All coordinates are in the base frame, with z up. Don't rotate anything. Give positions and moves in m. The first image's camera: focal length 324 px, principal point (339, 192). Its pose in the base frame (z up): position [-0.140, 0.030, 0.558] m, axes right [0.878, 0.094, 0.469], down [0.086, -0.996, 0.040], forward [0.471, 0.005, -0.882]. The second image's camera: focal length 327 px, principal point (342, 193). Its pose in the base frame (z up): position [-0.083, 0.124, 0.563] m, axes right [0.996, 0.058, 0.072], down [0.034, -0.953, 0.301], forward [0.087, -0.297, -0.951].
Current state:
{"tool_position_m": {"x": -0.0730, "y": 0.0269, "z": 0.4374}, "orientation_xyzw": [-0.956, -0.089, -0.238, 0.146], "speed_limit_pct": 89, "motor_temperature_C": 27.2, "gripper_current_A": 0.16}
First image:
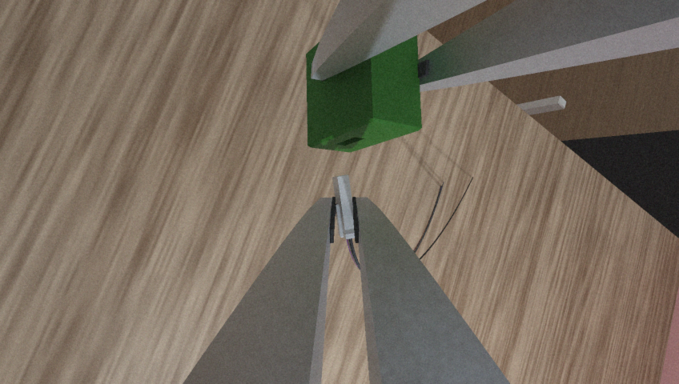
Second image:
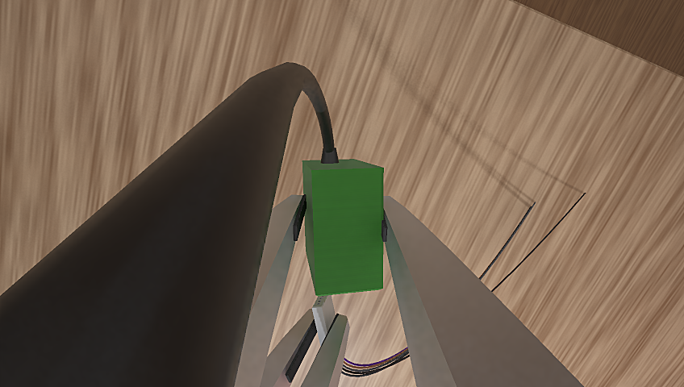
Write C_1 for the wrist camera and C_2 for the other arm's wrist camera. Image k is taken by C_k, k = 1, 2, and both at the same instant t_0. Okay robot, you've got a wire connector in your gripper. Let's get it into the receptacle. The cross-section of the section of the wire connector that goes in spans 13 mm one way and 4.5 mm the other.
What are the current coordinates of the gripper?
{"x": -0.0730, "y": 0.0269, "z": 0.4374}
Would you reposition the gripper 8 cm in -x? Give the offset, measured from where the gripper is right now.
{"x": -0.0800, "y": 0.0000, "z": 0.0000}
